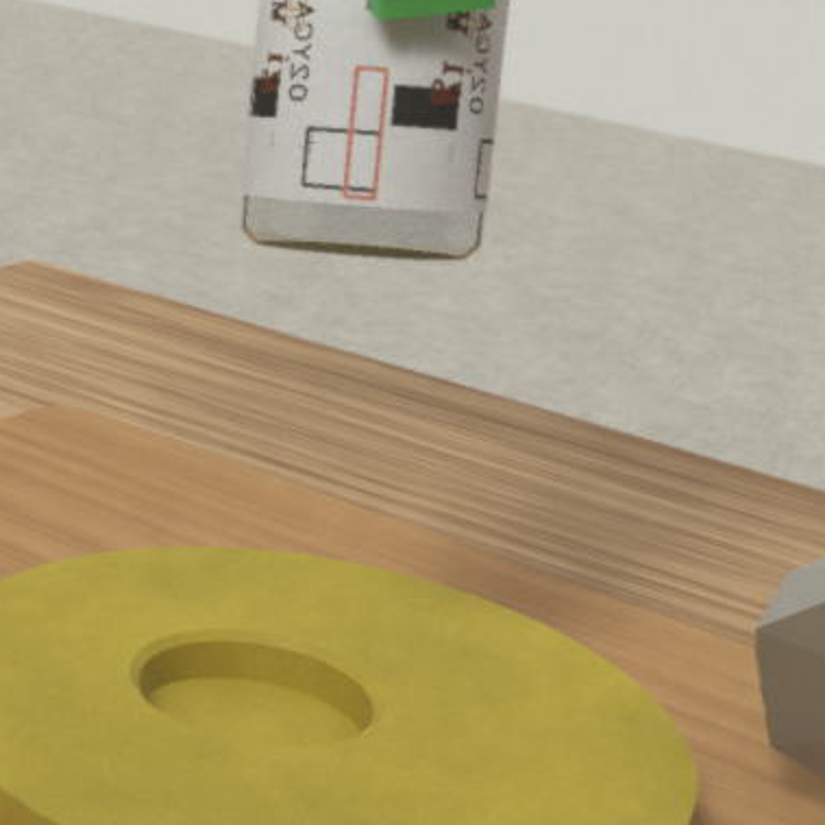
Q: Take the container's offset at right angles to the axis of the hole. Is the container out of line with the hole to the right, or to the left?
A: right
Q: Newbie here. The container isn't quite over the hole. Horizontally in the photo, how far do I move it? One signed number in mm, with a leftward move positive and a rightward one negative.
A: +4.8 mm
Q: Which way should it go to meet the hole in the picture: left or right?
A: Left
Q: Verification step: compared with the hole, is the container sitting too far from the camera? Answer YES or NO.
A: NO
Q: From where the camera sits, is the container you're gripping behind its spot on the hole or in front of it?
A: In front
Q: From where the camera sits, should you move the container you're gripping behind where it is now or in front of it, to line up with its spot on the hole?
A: Behind
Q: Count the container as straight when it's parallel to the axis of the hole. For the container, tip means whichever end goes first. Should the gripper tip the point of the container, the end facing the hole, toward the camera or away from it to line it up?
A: Away from it
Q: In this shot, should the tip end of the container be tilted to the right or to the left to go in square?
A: It should be tilted to the left.
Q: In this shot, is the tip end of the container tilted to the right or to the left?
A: It's tilted to the right.
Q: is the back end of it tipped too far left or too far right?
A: left
